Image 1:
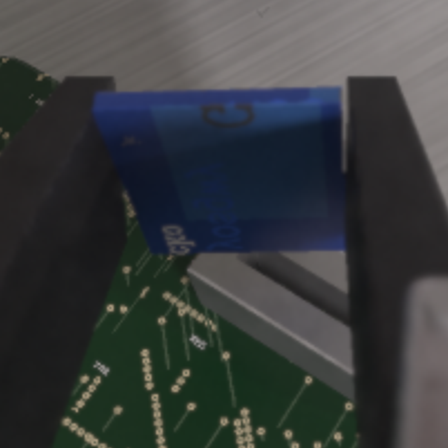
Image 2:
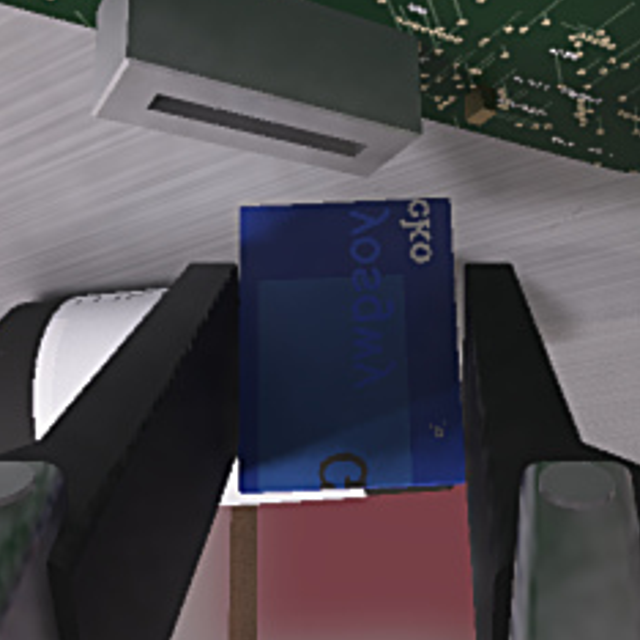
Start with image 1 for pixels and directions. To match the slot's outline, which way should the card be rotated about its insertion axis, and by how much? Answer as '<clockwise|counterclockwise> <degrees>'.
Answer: clockwise 33
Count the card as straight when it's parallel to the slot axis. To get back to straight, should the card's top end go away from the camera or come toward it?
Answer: Toward
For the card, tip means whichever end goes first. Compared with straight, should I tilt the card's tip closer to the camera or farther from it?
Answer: Farther from the camera.
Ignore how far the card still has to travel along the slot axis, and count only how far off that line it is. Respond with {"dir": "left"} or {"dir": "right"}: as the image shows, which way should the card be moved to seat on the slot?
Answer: {"dir": "right"}
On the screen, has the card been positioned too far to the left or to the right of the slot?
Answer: It has been positioned too far to the left.
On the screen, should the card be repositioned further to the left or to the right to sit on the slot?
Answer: It should be repositioned further to the right.
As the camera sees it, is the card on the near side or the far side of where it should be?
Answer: the far side
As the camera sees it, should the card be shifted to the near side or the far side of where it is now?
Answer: the near side
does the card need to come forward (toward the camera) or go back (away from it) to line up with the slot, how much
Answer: forward, 5 mm
